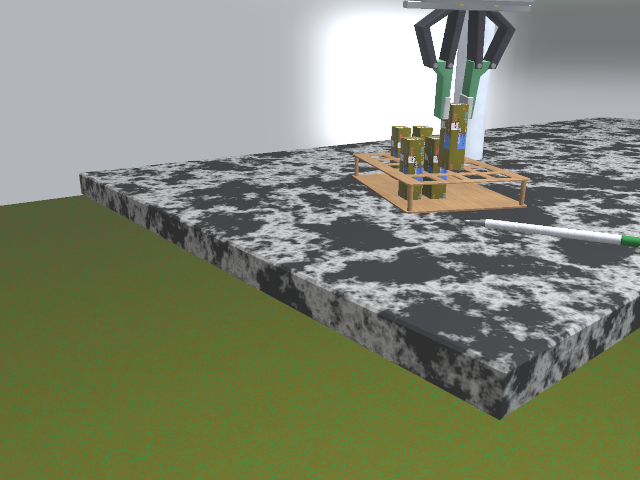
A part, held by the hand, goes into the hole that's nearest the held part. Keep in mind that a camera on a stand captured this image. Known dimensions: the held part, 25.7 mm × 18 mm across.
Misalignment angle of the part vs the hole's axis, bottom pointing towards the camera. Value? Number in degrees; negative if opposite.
0
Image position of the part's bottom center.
(450, 167)
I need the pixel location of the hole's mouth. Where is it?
(449, 177)
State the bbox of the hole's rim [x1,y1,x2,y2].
[435, 174, 463, 179]
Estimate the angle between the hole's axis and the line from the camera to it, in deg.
79 degrees
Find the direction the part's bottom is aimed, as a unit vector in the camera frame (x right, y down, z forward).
[-0.01, 0.95, 0.30]
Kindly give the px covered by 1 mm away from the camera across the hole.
0.2
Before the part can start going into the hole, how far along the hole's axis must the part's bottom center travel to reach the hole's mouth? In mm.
9.8 mm
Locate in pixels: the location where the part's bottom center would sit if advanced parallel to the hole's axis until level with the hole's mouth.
(449, 177)
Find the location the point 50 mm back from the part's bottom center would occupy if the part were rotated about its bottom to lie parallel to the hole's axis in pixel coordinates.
(454, 118)
